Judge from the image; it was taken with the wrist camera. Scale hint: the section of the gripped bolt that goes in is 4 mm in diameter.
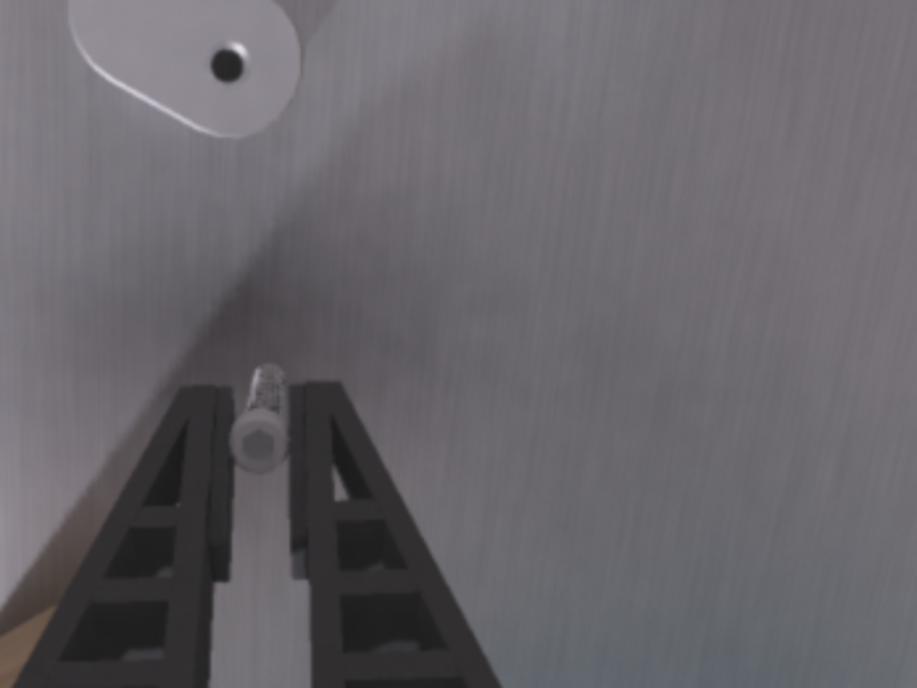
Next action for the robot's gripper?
Tilt the gripped bolt's tail end 7 degrees right and 3 degrees down in the image, pivoting on its tip. Move the gripped bolt 4.1 mm left and 38.1 mm up in the image. Then slide it straight in.
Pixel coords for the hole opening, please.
(227, 65)
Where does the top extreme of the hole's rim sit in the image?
(227, 48)
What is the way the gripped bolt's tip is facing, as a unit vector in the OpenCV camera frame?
[0.00, -0.27, 0.96]
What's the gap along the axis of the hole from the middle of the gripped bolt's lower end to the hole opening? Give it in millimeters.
Can't tell exactly from nearly end-on: roughly 6 to 22 mm. A side view would help.
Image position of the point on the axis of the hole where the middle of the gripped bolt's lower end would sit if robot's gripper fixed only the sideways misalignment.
(231, 65)
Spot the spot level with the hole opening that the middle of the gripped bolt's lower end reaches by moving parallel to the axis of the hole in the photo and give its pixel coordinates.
(263, 361)
